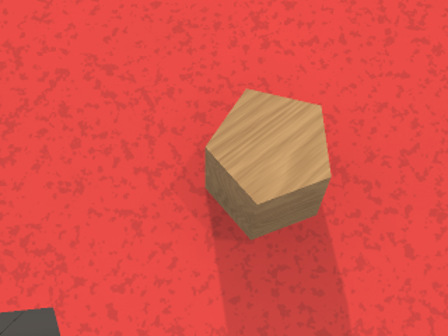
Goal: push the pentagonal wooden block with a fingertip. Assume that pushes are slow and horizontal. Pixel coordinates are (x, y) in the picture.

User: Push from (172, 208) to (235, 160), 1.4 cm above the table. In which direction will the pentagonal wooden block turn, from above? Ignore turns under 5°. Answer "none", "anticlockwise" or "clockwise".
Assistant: clockwise
